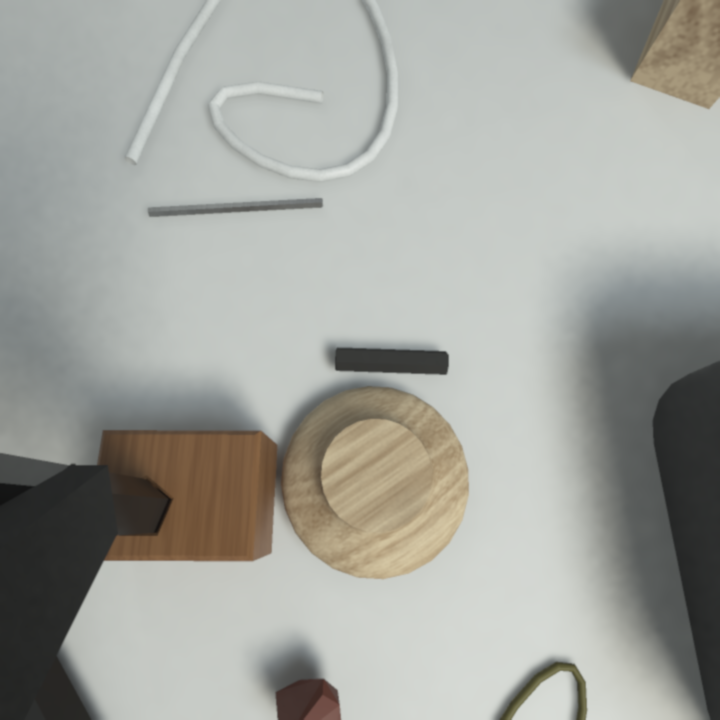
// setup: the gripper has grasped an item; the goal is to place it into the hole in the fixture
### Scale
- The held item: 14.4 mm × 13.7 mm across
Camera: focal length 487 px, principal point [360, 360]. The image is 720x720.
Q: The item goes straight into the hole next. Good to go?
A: Yes. It's lined up and straight, so push it straight in.
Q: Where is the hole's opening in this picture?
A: [141, 508]
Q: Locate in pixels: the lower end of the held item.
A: [139, 508]
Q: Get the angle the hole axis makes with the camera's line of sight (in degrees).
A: 23
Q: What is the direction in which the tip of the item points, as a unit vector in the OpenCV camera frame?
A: [0.00, 0.31, 0.95]
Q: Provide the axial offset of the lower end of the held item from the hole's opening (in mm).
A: 1.1
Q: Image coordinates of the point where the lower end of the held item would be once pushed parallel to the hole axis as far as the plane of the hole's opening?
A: [141, 508]
